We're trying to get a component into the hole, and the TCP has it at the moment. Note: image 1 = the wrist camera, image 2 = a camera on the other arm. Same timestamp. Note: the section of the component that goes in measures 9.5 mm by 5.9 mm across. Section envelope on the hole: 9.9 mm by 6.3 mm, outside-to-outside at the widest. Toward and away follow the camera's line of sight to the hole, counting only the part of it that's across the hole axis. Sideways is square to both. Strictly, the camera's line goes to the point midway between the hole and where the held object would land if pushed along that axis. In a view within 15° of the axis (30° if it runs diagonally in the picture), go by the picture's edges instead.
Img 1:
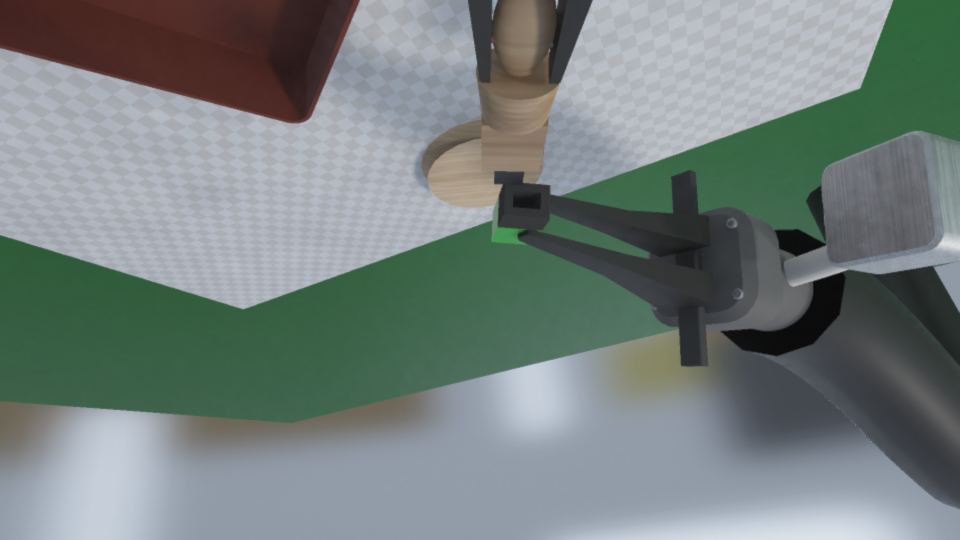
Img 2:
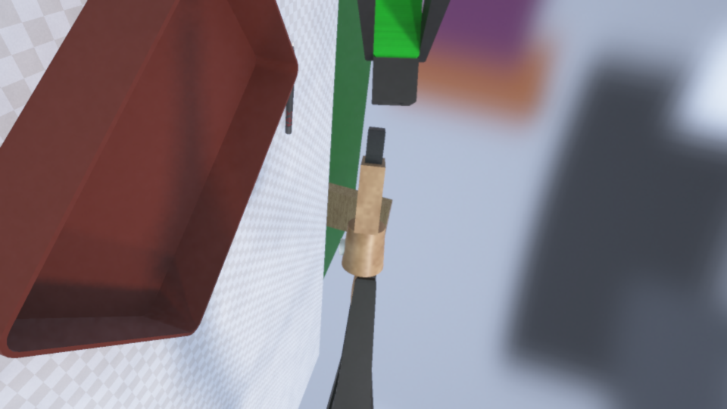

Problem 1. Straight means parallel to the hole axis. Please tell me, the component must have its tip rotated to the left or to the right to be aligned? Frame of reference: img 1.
To the left.

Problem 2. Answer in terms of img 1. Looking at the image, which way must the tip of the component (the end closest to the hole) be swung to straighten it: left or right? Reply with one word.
left

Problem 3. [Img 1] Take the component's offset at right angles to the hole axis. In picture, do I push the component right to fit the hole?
Yes

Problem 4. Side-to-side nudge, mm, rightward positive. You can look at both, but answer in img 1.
9.1 mm

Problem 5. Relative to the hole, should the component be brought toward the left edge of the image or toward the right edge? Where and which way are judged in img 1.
It should be brought toward the right edge.

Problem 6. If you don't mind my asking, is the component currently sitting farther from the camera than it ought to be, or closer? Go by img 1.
farther
